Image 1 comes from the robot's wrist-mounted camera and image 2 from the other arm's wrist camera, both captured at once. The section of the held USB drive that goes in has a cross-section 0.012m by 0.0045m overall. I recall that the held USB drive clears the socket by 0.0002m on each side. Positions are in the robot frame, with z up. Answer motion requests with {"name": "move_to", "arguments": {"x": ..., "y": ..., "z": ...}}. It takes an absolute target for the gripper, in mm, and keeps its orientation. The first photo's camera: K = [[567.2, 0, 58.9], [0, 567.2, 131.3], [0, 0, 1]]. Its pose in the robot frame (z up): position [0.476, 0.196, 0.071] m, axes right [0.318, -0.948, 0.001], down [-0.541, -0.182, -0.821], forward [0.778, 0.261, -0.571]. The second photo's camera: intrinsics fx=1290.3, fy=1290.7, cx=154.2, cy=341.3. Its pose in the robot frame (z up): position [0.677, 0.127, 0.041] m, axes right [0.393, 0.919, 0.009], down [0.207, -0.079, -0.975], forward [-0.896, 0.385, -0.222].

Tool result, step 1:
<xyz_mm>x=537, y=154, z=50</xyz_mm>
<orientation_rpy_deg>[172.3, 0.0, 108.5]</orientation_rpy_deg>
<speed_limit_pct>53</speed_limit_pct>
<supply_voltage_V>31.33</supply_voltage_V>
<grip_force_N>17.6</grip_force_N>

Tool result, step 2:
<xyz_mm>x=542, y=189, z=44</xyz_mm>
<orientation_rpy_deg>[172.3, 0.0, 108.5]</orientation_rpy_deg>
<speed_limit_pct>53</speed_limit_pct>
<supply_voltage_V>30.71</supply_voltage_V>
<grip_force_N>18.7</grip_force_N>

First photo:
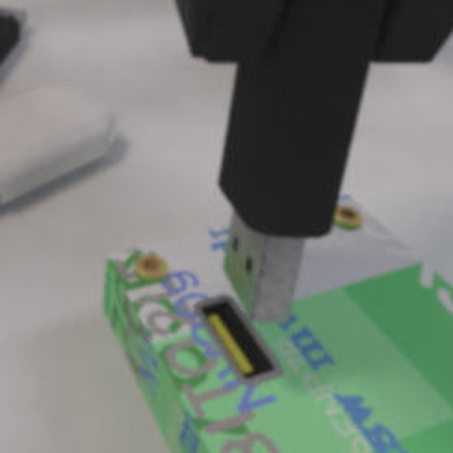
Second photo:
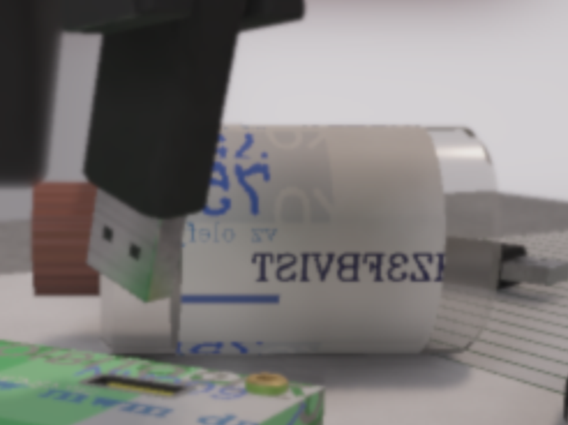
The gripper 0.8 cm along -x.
{"name": "move_to", "arguments": {"x": 534, "y": 189, "z": 44}}
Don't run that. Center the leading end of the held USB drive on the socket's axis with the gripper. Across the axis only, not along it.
{"name": "move_to", "arguments": {"x": 545, "y": 189, "z": 44}}
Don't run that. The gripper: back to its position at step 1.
{"name": "move_to", "arguments": {"x": 537, "y": 154, "z": 50}}
